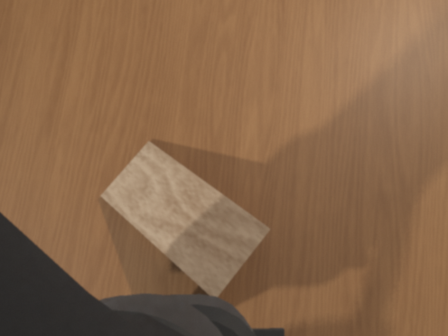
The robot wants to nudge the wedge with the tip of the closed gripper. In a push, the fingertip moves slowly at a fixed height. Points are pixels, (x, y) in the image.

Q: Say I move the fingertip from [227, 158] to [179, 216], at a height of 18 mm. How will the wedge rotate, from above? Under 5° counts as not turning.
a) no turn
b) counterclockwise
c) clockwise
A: b
